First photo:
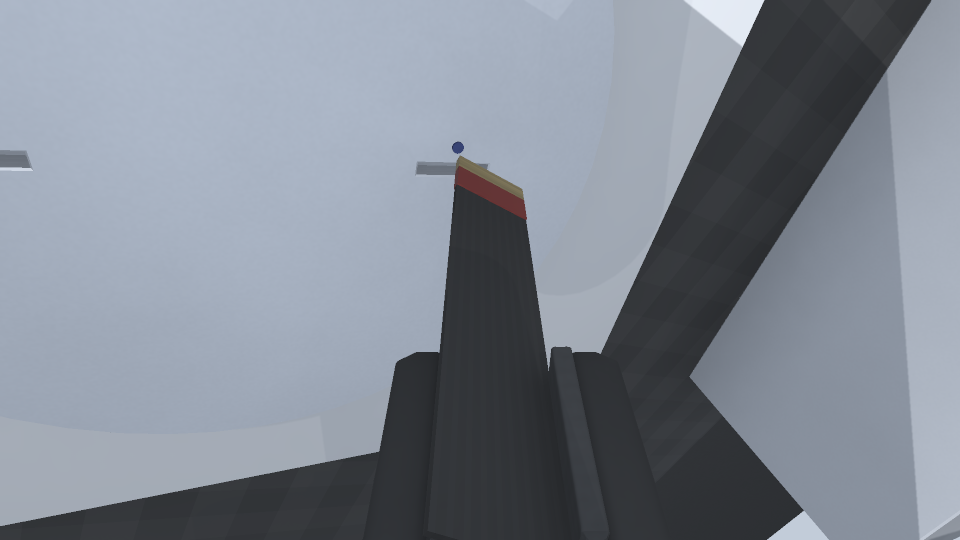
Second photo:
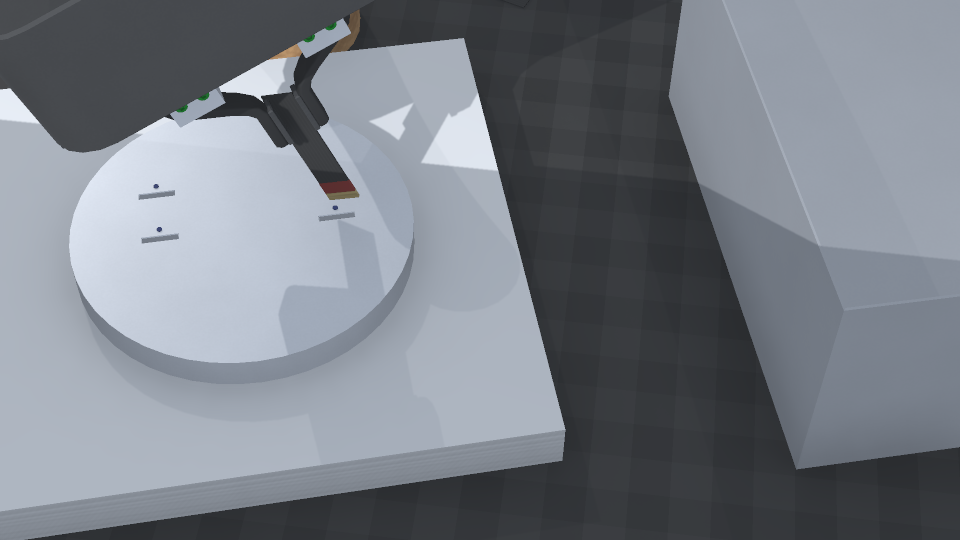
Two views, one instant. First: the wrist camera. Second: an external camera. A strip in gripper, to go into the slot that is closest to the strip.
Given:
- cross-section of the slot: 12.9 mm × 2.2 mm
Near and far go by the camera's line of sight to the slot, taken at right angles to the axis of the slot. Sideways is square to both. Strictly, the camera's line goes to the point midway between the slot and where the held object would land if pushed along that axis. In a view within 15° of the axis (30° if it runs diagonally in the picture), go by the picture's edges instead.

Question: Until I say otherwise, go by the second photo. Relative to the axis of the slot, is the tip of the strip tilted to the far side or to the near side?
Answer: Far side
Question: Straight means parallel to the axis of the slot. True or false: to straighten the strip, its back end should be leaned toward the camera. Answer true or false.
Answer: false
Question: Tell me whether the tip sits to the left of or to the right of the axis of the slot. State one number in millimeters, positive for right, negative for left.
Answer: 3.4
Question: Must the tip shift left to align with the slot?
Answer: Yes
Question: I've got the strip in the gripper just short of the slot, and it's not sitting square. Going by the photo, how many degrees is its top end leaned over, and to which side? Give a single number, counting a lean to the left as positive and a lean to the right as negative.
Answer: 20°
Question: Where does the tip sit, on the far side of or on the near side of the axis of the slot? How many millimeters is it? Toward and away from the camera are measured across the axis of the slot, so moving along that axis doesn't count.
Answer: Far side, 2.8 mm
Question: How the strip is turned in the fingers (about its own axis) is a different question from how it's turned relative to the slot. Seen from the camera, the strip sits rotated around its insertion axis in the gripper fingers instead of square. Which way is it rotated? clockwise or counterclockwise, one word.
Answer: clockwise
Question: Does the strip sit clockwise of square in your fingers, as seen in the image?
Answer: Yes
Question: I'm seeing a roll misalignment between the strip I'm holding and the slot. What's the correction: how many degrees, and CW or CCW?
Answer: 19° CCW
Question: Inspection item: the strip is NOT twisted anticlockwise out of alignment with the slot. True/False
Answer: True
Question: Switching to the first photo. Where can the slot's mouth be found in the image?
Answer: (453, 170)
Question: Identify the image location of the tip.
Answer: (490, 175)
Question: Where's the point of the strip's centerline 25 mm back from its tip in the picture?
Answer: (493, 262)
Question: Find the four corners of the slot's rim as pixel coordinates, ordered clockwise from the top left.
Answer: (418, 163), (488, 165), (486, 176), (416, 175)
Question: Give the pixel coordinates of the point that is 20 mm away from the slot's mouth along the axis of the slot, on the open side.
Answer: (495, 233)
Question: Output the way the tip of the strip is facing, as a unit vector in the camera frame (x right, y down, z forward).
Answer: [0.00, -0.58, 0.81]
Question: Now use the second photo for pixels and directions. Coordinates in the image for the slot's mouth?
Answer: (336, 216)
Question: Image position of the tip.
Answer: (344, 197)
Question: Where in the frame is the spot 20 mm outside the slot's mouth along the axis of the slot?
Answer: (333, 179)
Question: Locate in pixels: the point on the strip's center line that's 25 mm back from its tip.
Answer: (317, 156)
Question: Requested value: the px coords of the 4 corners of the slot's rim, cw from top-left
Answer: (318, 216), (353, 212), (354, 216), (319, 220)
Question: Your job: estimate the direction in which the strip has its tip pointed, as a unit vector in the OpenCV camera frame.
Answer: [0.32, 0.56, 0.76]
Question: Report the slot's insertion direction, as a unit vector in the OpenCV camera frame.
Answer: [-0.02, 0.64, 0.76]
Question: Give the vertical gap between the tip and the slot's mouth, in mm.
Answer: 6.9 mm
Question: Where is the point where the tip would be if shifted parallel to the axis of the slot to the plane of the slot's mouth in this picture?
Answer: (345, 210)
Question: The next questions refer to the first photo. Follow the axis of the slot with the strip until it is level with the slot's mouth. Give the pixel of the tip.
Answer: (475, 156)
